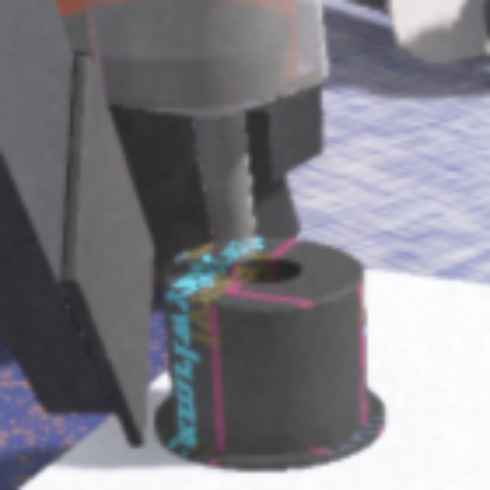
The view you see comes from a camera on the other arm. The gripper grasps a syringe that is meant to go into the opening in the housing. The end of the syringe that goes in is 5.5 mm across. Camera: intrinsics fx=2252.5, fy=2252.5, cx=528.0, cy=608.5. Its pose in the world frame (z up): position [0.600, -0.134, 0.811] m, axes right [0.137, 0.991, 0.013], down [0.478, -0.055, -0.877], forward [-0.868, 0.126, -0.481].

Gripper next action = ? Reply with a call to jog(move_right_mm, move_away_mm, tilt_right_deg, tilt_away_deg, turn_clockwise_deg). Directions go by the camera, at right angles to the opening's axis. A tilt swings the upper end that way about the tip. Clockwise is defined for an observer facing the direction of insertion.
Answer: jog(2.9, -1.0, 4, -4, 0)

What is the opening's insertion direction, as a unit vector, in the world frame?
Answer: [0.00, 0.00, -1.00]

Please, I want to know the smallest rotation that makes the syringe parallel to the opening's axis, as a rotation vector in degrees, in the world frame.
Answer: [-4, 4, 0]

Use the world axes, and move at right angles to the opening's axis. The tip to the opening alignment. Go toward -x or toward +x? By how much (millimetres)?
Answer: +x, 1.0 mm

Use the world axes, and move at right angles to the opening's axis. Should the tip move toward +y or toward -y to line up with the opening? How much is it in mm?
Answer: +y, 2.9 mm
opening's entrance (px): (264, 270)
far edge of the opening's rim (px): (263, 257)
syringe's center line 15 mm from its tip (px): (218, 116)
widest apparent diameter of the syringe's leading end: 41 px
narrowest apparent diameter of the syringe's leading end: 11 px
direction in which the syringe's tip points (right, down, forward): [0.06, 0.90, 0.43]
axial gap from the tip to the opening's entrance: 1.3 mm
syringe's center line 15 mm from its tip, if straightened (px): (228, 118)
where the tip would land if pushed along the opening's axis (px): (236, 268)
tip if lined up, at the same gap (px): (263, 259)
